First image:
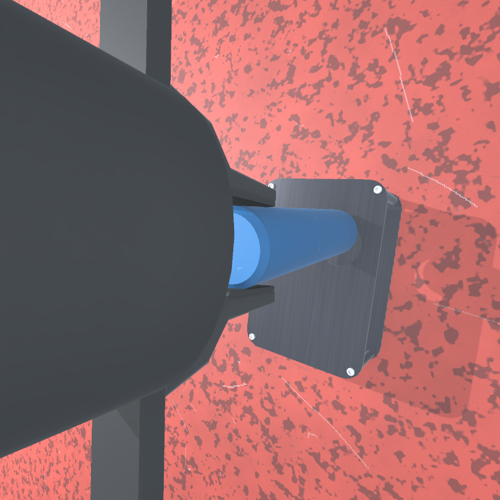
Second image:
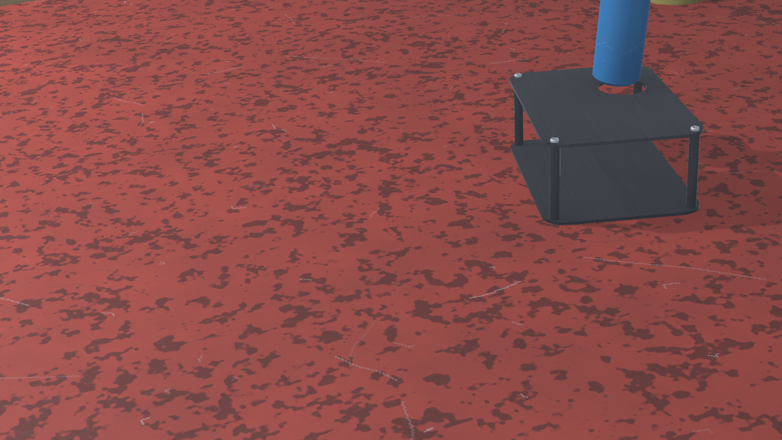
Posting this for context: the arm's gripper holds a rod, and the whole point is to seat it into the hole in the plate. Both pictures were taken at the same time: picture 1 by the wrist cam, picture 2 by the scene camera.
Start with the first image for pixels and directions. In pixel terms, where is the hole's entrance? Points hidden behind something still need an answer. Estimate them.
(338, 243)
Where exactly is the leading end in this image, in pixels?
(335, 232)
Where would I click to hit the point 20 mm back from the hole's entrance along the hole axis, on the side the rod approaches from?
(325, 242)
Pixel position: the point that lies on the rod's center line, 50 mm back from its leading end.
(301, 237)
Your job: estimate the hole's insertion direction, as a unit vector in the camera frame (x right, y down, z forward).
[0.57, 0.02, 0.82]
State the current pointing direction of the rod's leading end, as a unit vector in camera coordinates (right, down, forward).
[0.53, -0.09, 0.85]
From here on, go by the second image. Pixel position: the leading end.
(615, 78)
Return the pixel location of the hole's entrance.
(622, 86)
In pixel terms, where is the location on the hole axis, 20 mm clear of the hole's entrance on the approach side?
(623, 50)
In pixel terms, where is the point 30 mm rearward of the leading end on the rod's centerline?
(622, 25)
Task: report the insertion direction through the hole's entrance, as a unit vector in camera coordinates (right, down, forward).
[0.06, 0.91, 0.42]
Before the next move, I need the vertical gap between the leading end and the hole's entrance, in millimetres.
2.7 mm
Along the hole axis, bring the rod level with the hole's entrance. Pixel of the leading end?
(615, 83)
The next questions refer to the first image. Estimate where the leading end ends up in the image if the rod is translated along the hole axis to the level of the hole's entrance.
(337, 232)
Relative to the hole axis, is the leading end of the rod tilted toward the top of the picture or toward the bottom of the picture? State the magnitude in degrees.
up, 6°
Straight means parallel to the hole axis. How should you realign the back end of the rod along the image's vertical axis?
Tilt it up
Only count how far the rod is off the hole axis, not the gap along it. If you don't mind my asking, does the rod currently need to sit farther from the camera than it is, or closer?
closer
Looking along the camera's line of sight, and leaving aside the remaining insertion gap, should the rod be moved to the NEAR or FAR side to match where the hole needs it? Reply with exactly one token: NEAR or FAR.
NEAR
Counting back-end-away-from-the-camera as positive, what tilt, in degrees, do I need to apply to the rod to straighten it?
4 degrees
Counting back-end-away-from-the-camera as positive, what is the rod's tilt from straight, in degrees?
-4 degrees
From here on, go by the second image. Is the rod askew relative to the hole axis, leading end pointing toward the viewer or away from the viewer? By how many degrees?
away, 5°
